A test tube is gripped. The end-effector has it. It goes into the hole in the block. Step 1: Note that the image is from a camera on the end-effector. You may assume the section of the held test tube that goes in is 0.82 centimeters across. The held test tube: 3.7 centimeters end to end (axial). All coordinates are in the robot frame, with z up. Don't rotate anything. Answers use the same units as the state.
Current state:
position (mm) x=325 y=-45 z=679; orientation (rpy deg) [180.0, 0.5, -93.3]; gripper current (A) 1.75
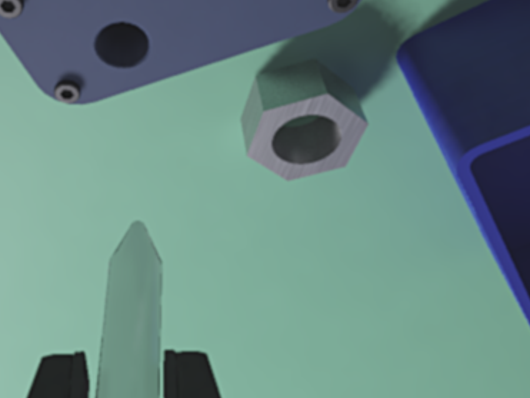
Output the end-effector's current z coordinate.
679 mm
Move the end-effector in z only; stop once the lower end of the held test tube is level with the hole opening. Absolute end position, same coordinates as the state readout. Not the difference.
x=325 y=-45 z=642
